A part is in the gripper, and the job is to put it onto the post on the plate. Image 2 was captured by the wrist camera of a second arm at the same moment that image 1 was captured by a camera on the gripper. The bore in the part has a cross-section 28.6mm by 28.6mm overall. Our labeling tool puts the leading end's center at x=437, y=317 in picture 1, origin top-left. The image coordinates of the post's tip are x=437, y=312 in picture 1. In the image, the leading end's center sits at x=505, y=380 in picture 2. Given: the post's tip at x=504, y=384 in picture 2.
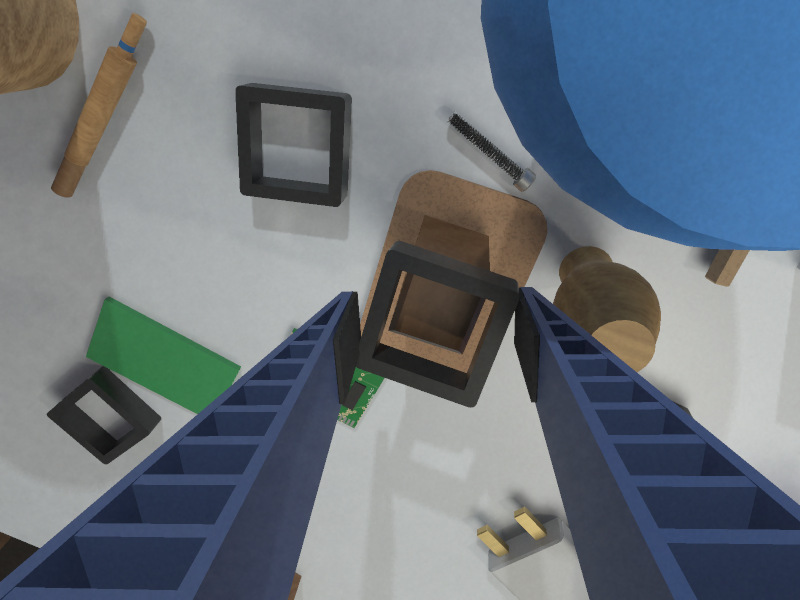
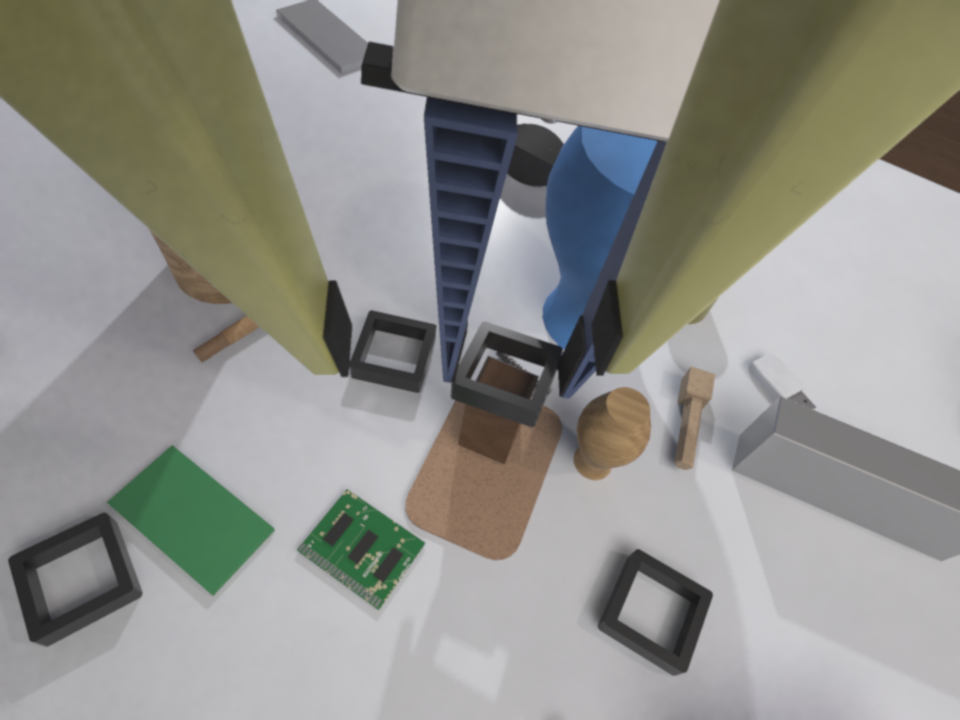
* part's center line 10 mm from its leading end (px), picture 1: x=433, y=329
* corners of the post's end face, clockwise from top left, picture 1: x=414, y=272, x=482, y=294, x=458, y=351, x=394, y=330
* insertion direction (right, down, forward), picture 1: [0.13, -0.45, 0.88]
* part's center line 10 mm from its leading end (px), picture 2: x=508, y=366
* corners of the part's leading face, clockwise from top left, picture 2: x=480, y=337, x=559, y=364, x=534, y=428, x=448, y=398
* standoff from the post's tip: 3 mm
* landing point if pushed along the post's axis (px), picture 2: x=504, y=384
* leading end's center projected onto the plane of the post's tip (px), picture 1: x=437, y=312

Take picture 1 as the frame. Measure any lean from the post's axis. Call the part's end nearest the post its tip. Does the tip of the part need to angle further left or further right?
Further left

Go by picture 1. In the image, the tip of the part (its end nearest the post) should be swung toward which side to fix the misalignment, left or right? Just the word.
left

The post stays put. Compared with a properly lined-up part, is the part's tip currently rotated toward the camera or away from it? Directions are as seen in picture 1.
The tip is rotated 7° away from the camera.

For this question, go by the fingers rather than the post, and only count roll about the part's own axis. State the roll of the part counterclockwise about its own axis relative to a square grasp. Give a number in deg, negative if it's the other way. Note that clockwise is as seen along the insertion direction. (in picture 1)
-19

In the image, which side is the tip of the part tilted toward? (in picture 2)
Right

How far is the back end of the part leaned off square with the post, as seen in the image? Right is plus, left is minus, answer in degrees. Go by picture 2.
-4°

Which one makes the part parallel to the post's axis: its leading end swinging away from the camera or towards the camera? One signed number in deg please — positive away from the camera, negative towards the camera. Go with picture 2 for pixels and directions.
6

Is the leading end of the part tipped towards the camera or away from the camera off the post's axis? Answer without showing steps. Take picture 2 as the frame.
towards
